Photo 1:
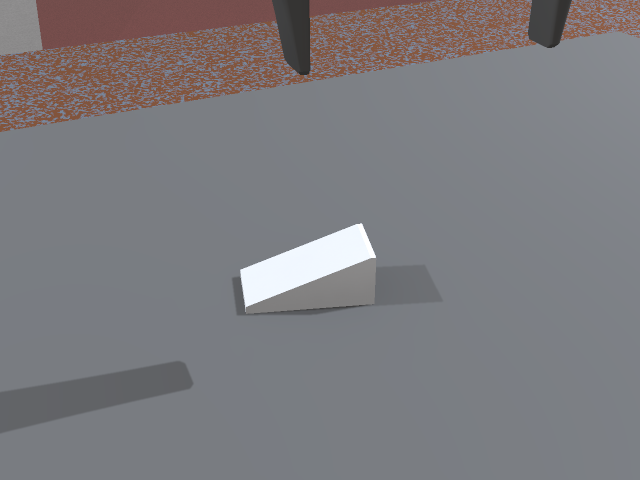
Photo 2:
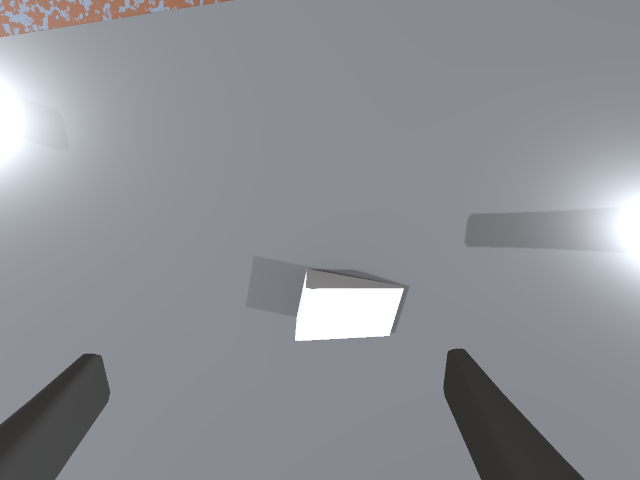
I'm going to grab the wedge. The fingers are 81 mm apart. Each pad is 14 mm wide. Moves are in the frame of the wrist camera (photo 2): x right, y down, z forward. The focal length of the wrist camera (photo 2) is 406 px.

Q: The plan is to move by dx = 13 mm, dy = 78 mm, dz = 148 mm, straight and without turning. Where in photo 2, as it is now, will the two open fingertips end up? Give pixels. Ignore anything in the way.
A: (257, 423) and (391, 421)

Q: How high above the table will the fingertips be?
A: -9 mm

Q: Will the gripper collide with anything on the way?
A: Yes.
